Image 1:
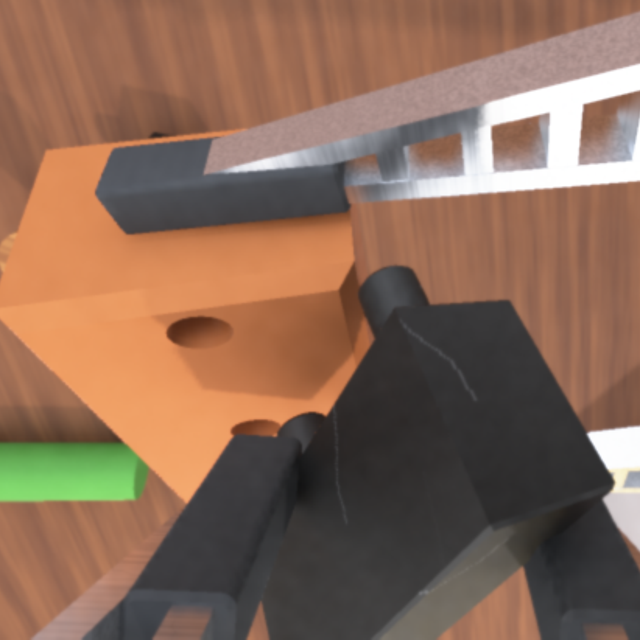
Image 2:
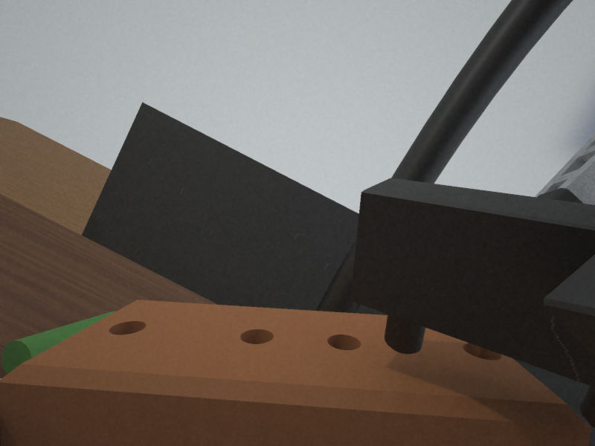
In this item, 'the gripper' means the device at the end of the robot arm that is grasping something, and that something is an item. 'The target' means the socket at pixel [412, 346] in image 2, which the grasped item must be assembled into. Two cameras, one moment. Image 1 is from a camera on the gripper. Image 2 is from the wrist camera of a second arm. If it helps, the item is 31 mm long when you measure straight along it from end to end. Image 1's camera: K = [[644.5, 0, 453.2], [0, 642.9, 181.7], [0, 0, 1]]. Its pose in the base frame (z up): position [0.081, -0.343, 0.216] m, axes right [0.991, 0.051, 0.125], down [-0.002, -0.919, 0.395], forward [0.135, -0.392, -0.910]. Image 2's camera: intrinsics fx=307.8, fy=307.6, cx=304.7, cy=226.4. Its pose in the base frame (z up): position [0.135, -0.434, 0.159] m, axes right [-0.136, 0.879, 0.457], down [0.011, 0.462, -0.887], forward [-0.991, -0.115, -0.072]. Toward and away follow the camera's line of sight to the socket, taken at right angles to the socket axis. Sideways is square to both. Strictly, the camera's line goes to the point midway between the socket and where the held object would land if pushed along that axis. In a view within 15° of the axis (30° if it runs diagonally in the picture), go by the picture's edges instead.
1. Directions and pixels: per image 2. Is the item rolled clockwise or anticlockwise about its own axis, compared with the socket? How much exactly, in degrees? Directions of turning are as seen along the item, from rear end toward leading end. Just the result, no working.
clockwise, 29°
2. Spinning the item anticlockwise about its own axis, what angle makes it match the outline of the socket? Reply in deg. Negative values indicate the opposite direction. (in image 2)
29
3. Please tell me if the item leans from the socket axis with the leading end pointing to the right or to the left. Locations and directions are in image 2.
left
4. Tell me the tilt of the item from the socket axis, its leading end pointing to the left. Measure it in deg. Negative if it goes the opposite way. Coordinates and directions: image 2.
6
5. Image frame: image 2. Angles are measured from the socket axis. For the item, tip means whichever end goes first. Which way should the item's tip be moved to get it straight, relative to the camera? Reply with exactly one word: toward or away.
toward
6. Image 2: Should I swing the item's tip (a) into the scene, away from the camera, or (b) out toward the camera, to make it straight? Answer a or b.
b
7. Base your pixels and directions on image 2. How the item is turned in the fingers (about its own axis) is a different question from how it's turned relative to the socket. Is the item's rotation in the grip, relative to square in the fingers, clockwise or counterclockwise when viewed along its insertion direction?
Clockwise
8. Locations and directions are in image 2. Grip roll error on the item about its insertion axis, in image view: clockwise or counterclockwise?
clockwise
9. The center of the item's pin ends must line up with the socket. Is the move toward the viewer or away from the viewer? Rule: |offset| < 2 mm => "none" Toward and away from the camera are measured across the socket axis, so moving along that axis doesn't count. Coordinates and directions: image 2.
away
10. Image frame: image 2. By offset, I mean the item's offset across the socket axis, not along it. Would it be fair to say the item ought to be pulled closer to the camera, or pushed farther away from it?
pushed
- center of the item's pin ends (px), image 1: (339, 359)
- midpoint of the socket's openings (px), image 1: (231, 387)
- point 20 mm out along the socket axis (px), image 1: (222, 542)
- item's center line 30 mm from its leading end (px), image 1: (425, 605)
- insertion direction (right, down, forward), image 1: [-0.17, -0.73, 0.66]
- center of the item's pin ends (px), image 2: (491, 378)
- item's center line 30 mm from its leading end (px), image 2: (541, 217)
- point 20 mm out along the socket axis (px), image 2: (419, 261)
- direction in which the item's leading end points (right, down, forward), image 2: [-0.04, 0.94, 0.34]
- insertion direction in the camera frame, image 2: [-0.05, 0.99, 0.09]
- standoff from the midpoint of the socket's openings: 2.8 mm
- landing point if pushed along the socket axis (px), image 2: (489, 393)
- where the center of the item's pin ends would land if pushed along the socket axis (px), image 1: (338, 340)
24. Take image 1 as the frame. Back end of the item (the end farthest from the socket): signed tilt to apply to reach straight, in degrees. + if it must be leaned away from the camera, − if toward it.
3°
